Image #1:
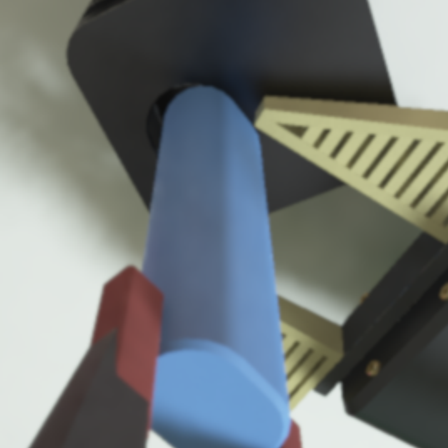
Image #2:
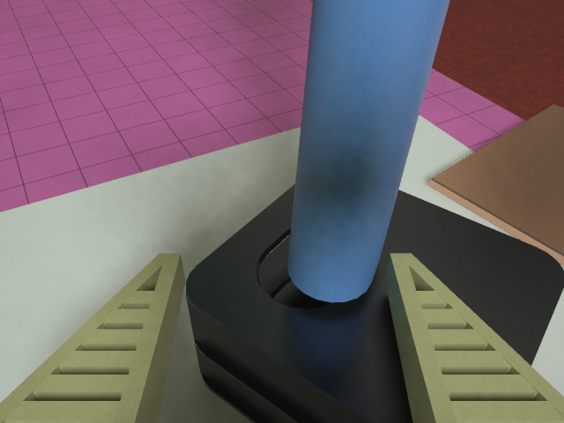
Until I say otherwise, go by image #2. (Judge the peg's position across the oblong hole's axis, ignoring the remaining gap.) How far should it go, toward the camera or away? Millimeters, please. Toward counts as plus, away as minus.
-1.9 mm
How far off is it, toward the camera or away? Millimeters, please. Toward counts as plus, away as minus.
+1.9 mm
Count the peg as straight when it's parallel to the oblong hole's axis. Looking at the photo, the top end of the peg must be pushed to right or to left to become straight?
left
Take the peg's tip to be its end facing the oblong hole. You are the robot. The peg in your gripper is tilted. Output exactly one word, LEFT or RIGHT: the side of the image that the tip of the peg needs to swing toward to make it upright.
RIGHT
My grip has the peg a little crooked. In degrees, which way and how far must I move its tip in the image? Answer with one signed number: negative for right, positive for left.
-3°
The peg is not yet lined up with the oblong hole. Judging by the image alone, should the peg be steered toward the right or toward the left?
Toward the left
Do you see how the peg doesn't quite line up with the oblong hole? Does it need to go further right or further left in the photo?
It needs to go further left.
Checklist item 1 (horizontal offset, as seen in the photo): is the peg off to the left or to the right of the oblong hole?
Right
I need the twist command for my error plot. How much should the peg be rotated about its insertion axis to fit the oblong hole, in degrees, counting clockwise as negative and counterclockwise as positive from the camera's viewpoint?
-15°
